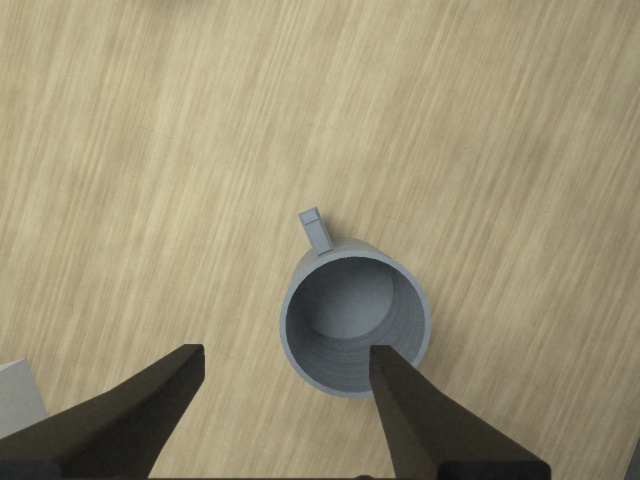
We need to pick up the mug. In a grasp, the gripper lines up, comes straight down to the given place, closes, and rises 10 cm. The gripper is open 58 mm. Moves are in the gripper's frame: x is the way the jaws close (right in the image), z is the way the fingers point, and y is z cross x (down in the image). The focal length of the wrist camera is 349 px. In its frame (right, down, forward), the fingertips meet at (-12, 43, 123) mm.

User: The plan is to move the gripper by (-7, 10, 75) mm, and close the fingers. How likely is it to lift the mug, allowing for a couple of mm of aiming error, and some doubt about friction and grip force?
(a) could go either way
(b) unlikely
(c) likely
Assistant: a
